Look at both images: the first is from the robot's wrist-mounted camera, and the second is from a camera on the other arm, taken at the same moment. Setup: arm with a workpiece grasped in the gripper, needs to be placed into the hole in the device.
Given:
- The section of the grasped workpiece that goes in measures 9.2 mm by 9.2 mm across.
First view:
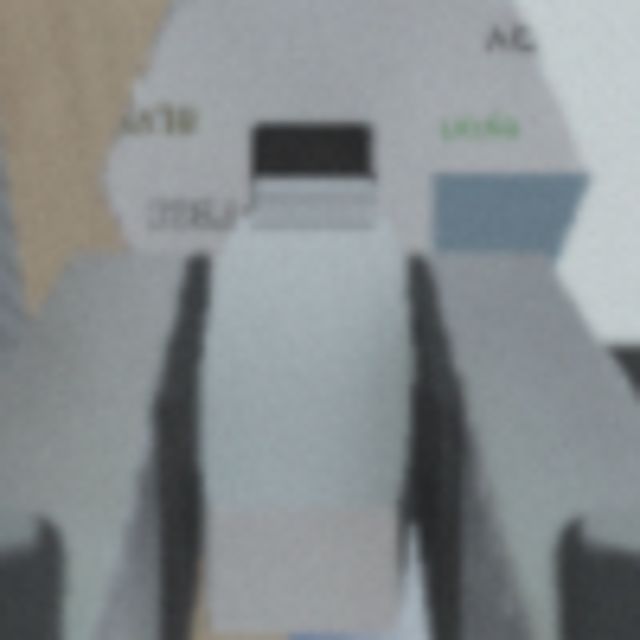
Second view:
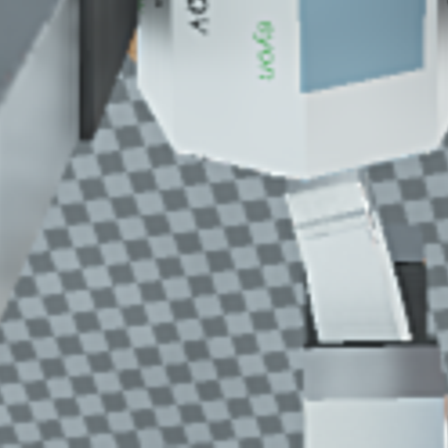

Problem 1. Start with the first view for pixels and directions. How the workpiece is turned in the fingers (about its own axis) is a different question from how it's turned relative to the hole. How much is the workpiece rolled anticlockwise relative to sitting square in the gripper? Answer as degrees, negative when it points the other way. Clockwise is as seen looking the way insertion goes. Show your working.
Across its tip, its midline runs from (257, 232) to (372, 232)
Square in the fingers, that would run from (257, 232) to (372, 233)
So it's rolled about 0°
Answer: 0

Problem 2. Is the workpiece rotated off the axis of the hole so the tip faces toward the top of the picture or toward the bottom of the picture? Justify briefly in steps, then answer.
Tip at (315, 232)
30 mm back along its center line: (307, 440)
If it were straight, that would be at (317, 331)
The difference has a component of 112.8 px toward the bottom of the picture
At about 16.4 px/mm, that's 112.8 / 16.4 = 6.9 mm
Its back end leans asin(6.9 / 30) = 13° that way, so its tip points toward the top of the picture
Answer: up
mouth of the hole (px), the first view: (312, 185)
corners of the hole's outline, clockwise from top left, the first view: (251, 123), (373, 123), (374, 247), (251, 247)
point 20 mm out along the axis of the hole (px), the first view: (313, 236)
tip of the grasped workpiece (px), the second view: (322, 165)
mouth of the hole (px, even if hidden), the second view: (309, 79)
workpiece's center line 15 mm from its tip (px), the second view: (350, 276)
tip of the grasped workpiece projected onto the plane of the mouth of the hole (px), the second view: (321, 79)
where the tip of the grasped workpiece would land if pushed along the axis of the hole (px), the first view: (314, 204)

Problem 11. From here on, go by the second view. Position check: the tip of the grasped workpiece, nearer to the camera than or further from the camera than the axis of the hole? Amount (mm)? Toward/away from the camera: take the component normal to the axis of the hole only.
nearer, 0.2 mm
